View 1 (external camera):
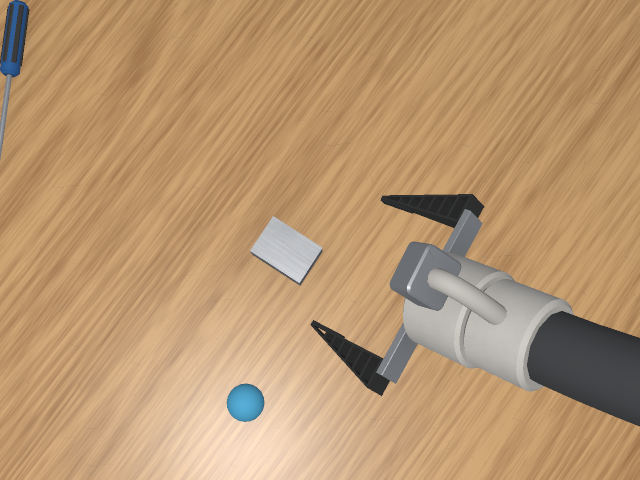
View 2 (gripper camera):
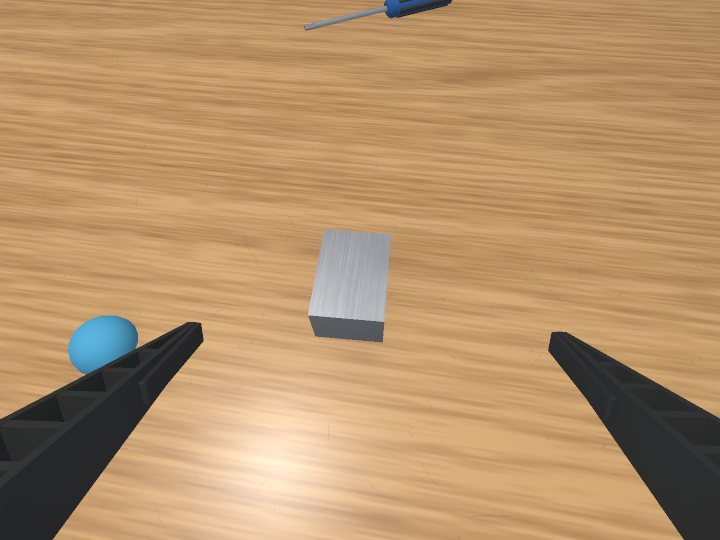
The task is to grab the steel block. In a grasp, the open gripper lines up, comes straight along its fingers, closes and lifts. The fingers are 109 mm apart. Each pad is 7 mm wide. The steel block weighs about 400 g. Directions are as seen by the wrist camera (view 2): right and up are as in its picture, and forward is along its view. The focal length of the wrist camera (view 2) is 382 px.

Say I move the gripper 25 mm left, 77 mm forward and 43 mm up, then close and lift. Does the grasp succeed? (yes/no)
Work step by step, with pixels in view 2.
Open fingertips: (214, 225) and (424, 229)
Their height above the table: 36 mm
Way in: clear.
Between the pads: nothing. They close 7 mm to the side of it.
Answer: no

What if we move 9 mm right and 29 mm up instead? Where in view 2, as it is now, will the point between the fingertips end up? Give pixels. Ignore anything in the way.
(402, 245)

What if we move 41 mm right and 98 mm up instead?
(503, 25)

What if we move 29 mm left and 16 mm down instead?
(281, 388)

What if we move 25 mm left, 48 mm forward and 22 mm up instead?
(312, 267)

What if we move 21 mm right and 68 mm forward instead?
(411, 312)

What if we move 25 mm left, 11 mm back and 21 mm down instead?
(287, 414)

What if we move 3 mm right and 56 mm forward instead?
(376, 315)
